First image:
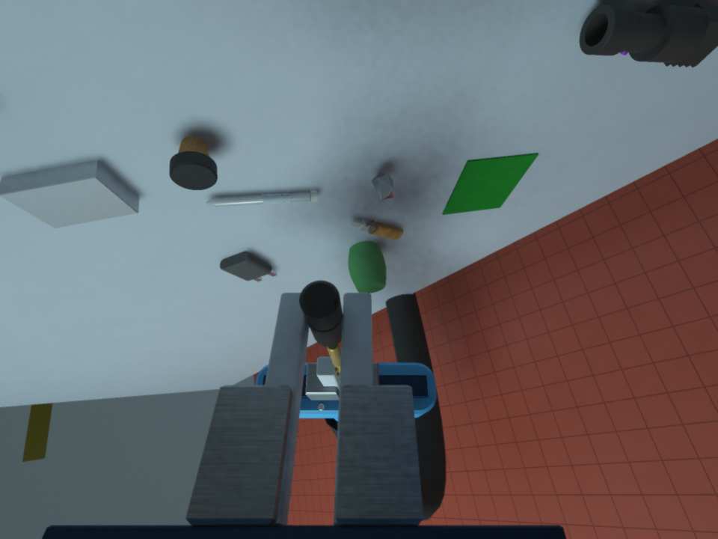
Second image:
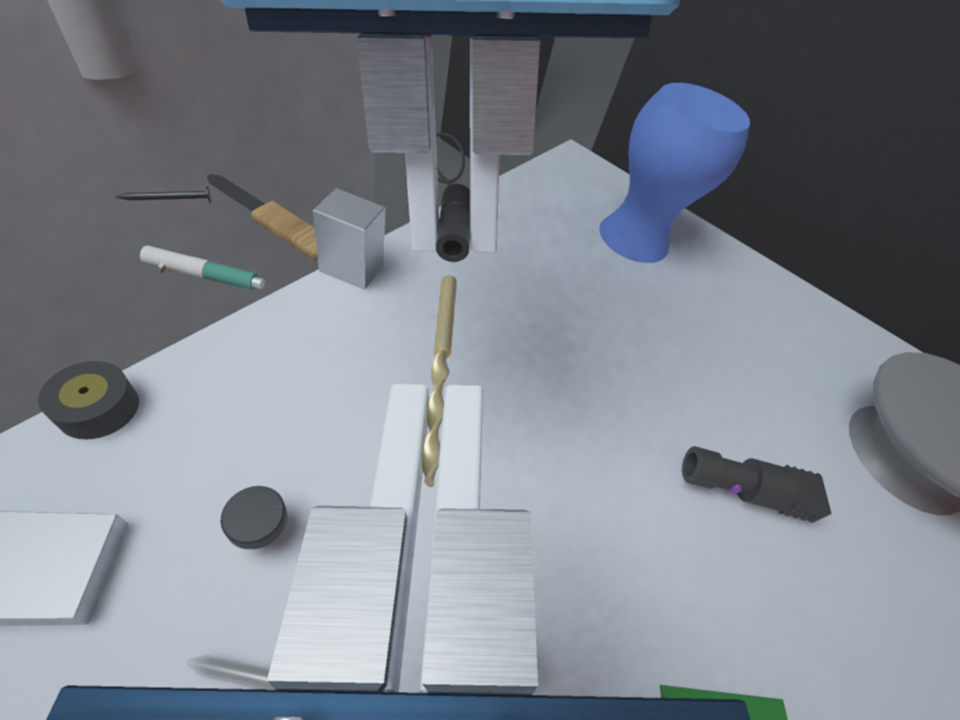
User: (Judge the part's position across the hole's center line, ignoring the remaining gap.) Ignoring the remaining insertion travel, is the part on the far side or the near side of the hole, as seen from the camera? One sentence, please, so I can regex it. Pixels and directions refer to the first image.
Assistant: It is on the near side.
